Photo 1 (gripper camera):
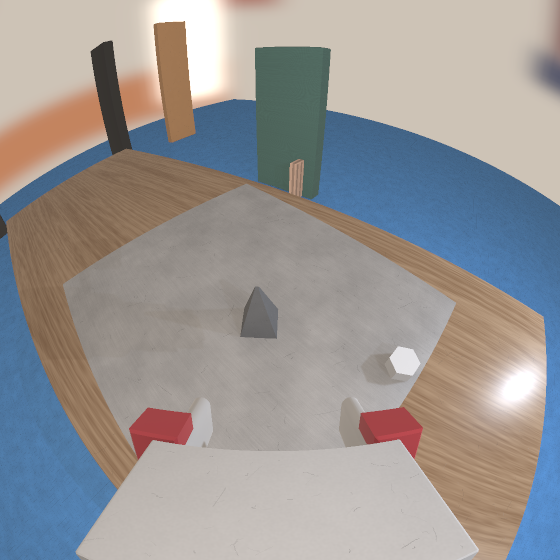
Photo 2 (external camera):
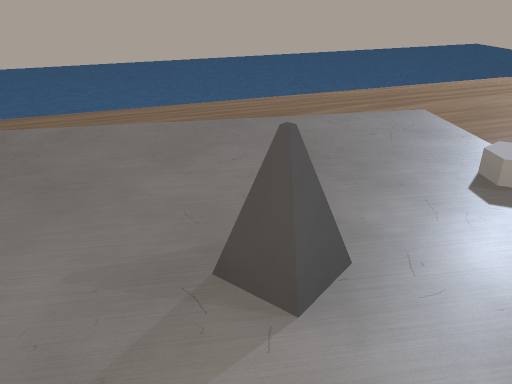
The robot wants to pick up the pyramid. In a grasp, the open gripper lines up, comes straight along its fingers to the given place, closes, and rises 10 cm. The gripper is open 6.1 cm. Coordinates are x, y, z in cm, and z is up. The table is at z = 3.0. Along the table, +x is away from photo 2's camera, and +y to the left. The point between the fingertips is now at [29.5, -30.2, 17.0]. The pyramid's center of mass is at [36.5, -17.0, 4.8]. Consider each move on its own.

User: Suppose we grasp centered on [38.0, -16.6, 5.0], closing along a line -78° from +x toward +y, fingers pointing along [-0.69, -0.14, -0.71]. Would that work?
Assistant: No

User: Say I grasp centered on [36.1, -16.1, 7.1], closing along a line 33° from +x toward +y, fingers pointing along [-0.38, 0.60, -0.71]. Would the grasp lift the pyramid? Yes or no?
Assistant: Yes

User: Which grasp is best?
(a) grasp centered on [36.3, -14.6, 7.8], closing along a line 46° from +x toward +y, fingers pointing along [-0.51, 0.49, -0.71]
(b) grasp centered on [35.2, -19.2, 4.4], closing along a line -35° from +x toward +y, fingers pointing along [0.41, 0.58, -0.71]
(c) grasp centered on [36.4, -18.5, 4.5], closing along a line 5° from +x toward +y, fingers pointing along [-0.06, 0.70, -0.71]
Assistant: (a)

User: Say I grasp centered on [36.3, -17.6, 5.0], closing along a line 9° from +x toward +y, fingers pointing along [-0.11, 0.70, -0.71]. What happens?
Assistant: It slips out as the fingers close.

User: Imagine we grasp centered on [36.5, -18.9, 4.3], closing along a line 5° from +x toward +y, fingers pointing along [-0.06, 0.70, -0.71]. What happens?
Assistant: It slips out as the fingers close.

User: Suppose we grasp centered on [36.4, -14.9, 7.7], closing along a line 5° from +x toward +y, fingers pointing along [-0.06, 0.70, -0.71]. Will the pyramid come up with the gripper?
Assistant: Yes.
